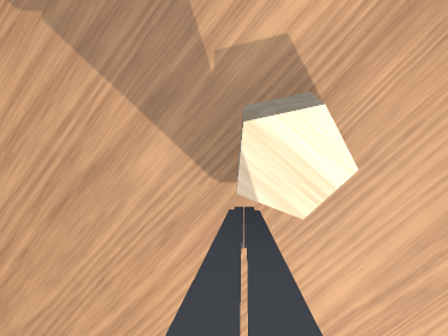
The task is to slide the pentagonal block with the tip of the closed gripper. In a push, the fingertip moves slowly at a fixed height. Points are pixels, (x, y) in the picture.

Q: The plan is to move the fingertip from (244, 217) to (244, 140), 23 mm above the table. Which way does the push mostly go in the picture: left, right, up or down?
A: up

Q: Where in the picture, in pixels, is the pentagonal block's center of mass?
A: (288, 151)

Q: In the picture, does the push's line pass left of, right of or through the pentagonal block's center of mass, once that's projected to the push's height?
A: Left of it

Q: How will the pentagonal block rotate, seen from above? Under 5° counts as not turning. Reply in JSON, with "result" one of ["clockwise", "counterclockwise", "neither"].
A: {"result": "clockwise"}
